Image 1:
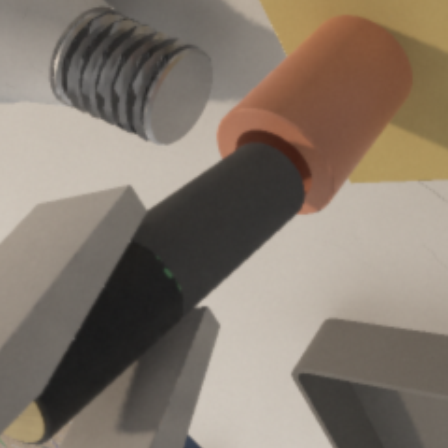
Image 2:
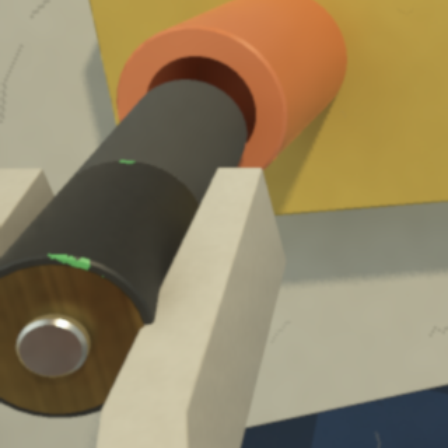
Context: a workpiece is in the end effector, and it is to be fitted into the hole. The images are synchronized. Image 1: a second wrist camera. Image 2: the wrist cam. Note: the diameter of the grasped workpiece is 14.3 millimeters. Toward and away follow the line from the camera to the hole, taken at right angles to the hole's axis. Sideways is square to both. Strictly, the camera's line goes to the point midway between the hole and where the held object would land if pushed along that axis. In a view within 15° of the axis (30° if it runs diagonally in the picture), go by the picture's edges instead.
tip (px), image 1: [268, 181]
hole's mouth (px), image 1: [273, 165]
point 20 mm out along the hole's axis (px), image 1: [201, 246]
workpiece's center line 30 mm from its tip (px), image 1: [134, 287]
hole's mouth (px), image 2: [200, 110]
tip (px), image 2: [189, 132]
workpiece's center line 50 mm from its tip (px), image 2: [56, 341]
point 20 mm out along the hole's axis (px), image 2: [129, 159]
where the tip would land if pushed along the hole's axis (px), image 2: [201, 123]
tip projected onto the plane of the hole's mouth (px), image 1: [281, 165]

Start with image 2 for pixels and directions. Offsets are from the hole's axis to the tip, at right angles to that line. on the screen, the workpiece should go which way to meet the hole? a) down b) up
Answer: b

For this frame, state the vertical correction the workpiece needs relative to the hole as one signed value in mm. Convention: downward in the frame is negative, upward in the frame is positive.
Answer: +1.8 mm

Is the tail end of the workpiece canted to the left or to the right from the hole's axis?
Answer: right

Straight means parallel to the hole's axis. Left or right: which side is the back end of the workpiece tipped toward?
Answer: Right

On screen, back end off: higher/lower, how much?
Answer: Lower, 2°

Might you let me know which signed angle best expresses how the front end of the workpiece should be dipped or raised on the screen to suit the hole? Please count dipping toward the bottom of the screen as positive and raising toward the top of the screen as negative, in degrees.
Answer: +2°

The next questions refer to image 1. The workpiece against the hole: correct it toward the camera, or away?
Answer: away

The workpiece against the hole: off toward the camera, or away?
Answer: toward the camera
